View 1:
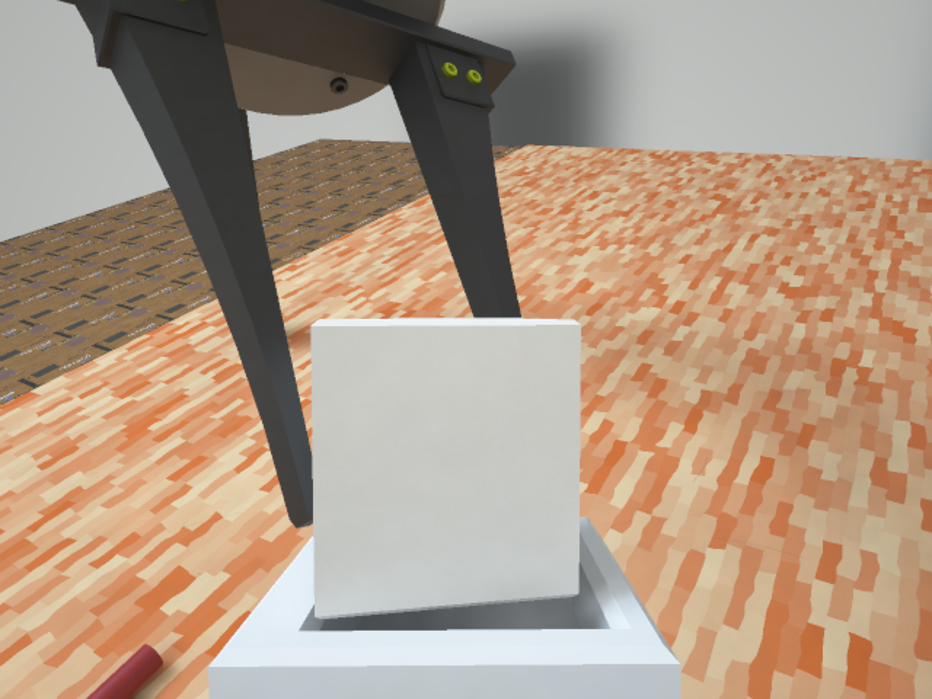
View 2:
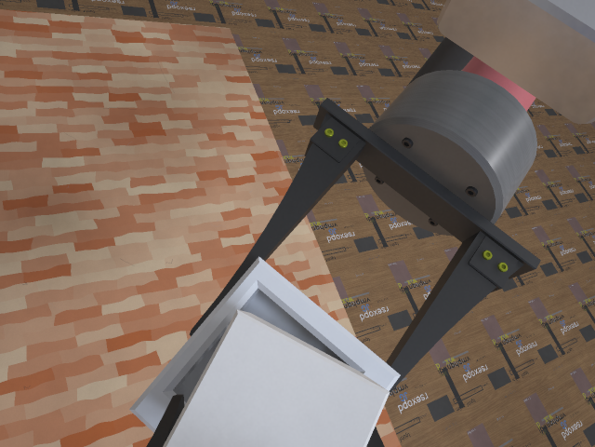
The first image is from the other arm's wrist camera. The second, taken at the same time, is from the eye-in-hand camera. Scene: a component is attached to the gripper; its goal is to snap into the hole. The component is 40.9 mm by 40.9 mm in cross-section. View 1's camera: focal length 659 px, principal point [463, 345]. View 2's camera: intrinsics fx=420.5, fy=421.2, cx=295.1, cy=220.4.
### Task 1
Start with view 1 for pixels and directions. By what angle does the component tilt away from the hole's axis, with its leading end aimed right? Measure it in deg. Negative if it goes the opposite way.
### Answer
-1
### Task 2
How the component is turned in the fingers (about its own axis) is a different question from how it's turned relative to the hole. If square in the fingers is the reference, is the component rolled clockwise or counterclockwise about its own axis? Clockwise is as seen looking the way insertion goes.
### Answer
clockwise
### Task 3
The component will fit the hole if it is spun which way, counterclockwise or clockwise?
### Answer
clockwise
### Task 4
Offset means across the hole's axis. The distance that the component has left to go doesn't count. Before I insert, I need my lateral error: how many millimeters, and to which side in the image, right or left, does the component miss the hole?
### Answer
6.1 mm, left
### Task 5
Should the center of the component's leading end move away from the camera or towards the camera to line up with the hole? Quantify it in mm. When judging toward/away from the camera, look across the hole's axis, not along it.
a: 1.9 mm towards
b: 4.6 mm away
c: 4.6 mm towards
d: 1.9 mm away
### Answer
a
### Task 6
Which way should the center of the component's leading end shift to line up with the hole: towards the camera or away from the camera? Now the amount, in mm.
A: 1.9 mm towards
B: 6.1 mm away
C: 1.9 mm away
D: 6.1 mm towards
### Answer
A
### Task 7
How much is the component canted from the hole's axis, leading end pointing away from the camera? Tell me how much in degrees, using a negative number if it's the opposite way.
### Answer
2
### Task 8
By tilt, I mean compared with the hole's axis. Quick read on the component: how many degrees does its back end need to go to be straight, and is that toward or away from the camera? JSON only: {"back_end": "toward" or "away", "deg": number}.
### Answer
{"back_end": "away", "deg": 2}
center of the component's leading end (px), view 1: [432, 560]
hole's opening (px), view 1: [465, 570]
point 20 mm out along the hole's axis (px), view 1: [464, 459]
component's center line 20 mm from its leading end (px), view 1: [431, 452]
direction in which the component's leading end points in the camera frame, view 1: [0.00, 1.00, 0.05]
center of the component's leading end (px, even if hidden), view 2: [275, 399]
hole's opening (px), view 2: [264, 381]
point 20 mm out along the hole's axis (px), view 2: [260, 393]
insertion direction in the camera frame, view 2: [-0.02, 0.20, 0.98]
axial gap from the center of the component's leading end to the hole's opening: 1.2 mm
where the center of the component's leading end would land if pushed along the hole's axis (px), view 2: [275, 398]
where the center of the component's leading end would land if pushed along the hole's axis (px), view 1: [432, 567]
